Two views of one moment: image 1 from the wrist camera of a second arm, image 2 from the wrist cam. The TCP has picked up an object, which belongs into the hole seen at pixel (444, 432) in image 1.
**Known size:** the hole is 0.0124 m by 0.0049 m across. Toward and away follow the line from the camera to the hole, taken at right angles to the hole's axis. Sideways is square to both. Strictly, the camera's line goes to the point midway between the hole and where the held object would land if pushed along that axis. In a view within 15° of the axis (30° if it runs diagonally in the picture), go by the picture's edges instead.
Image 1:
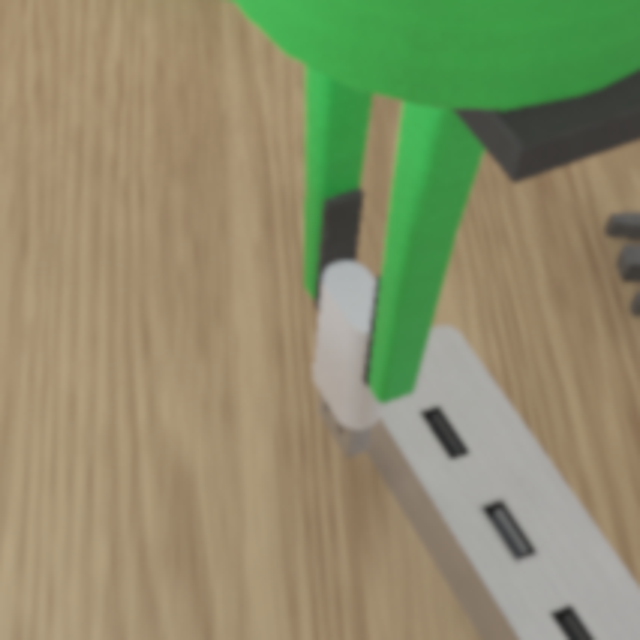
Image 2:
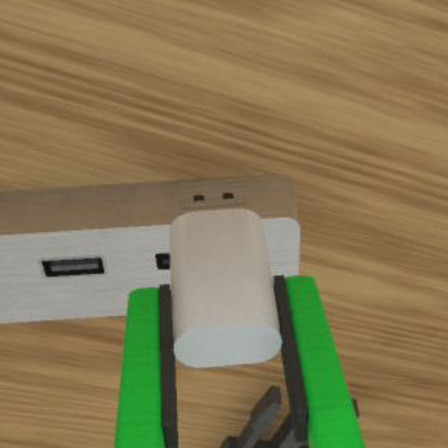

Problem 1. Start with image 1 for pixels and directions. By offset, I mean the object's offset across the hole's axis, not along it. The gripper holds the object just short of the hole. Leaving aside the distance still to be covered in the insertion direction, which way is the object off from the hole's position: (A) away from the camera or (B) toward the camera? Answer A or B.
B

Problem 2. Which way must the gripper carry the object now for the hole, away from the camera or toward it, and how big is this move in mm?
Away from the camera, 9.2 mm.

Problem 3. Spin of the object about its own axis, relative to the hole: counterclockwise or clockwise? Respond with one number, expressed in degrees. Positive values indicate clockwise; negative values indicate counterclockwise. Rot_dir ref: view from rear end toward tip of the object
0

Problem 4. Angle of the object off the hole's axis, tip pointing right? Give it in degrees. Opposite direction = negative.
5

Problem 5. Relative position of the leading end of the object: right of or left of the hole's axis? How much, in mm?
18.6 mm left

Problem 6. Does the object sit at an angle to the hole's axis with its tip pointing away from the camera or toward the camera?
away

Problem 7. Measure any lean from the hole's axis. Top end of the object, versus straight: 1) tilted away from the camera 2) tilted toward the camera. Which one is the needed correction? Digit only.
1
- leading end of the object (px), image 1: (342, 431)
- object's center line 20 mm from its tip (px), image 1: (349, 370)
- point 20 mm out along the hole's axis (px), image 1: (468, 371)
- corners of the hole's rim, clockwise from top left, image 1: (418, 411), (439, 404), (471, 453), (450, 461)
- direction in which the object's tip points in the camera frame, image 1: [0.03, 0.66, 0.75]
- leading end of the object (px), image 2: (212, 189)
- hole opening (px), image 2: (185, 260)
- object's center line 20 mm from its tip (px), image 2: (219, 256)
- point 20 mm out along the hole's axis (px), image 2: (187, 334)
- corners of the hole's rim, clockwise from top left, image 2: (154, 253), (215, 249), (216, 266), (157, 270)
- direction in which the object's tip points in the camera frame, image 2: [-0.09, -0.70, 0.70]
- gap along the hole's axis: 1.3 mm
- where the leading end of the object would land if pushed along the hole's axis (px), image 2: (212, 184)
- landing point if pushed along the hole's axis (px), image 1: (340, 435)

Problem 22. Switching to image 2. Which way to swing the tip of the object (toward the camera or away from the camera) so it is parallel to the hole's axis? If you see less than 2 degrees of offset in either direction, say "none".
toward

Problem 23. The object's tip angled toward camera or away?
away

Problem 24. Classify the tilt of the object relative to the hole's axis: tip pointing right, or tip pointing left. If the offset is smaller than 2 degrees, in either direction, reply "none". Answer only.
none
